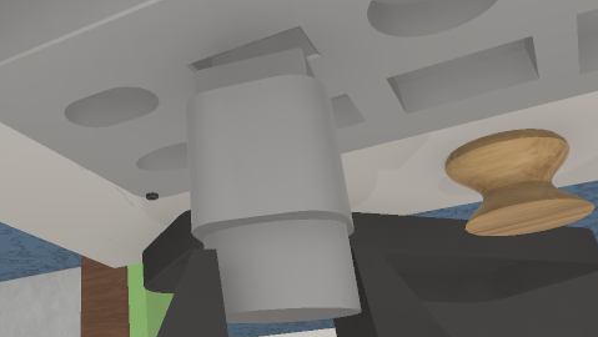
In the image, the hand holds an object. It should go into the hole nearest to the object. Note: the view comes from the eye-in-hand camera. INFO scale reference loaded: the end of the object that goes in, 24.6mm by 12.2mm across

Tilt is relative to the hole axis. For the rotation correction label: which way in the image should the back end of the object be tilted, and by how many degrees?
Right, 2°
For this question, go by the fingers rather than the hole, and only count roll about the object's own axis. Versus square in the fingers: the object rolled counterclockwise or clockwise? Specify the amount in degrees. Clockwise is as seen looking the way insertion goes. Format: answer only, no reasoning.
counterclockwise, 29°
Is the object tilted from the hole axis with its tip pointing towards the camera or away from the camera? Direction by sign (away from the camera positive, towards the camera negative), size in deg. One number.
-1
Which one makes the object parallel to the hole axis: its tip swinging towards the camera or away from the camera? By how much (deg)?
away, 1°
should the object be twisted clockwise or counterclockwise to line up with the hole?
counterclockwise
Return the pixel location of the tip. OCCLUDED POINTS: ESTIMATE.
[253, 71]
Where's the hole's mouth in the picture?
[253, 60]
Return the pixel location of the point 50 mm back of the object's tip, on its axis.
[280, 303]
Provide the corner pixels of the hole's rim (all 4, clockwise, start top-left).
[190, 65], [297, 28], [317, 56], [215, 88]
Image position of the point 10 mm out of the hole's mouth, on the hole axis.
[259, 99]
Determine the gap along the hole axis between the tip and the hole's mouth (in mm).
2.5 mm
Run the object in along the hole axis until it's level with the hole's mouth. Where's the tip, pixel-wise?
[252, 61]
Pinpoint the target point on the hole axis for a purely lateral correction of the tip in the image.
[254, 70]
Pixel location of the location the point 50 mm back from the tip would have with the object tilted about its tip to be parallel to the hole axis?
[292, 302]
